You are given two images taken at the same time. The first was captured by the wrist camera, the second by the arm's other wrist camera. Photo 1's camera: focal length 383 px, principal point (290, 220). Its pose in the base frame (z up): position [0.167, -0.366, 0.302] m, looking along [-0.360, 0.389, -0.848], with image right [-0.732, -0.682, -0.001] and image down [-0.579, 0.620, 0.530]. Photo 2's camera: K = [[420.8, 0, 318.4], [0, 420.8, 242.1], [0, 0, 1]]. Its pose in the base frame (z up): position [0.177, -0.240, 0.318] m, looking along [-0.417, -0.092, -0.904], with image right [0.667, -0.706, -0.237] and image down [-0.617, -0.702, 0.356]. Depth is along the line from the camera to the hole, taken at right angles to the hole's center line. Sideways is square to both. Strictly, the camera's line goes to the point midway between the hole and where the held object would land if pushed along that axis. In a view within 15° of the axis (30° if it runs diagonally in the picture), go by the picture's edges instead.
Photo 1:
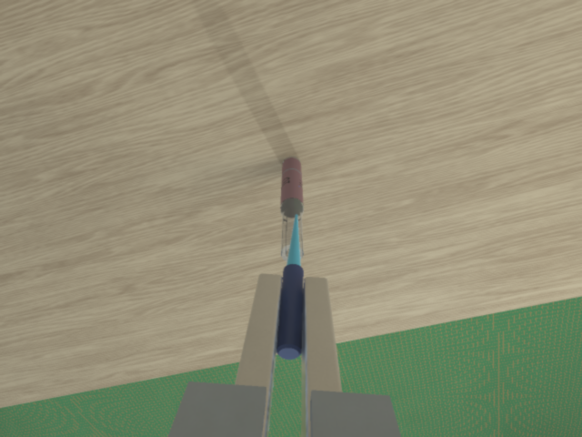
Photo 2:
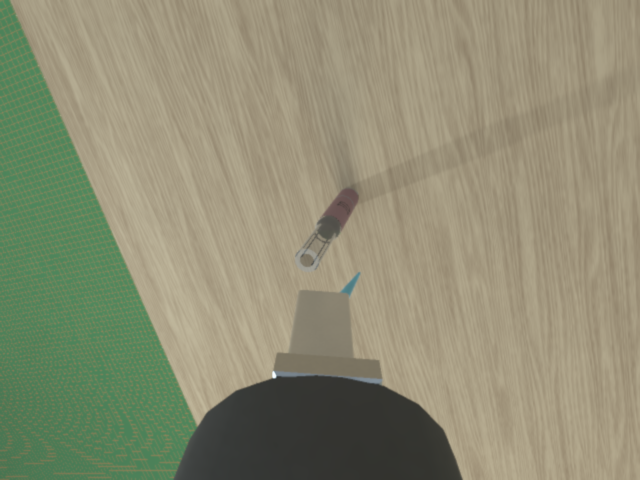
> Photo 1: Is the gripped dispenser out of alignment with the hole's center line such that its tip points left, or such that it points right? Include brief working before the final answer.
Tip at (296, 215)
50 mm back along its center line: (292, 280)
If it were straight, that would be at (297, 272)
The difference has a component of 5.1 px left
At about 2.19 px/mm, that's 5.1 / 2.19 = 2.3 mm
Its rear end leans asin(2.3 / 50) = 3° that way, so its tip points right
Final answer: Right
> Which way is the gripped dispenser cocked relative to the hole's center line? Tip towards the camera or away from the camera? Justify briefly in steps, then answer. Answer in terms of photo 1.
If it were straight, the gripped dispenser would be seen about 31° from end-on
It's seen about 37° from end-on
Its rear end leans 37 - 31 = 6° away from the camera, so its tip points towards the camera
Final answer: Towards
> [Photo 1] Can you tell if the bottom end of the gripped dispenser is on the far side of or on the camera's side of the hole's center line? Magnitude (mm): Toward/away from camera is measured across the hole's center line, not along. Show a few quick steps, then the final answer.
Photo 1: tip at (296, 215), hole at (292, 253)
Photo 2: tip at (359, 273), hole at (306, 260)
Let g be the gap along the axis, d the offset away from photo 1's camera, and s the offset to the right in photo 1
s ≈ 2.8 mm
In photo 1 it looks -21.5 mm out along the axis: 0.6 g + 0.8 d - 0.01 s = -21.5
In photo 2 it looks 26.8 mm across the axis (right is positive): -0.85 d + 0.52 s = 26.8
Solving: g = 4.0 mm, d = -29.8 mm
Final answer: Camera's side, 29.8 mm
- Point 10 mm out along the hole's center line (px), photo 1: (292, 263)
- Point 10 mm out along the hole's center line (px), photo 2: (301, 268)
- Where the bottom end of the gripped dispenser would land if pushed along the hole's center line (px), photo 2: (360, 270)
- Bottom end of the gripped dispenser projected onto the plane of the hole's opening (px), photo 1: (296, 211)
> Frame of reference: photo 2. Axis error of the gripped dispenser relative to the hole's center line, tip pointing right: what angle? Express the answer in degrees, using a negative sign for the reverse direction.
6
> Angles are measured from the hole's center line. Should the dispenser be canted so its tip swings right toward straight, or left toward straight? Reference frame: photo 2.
Left
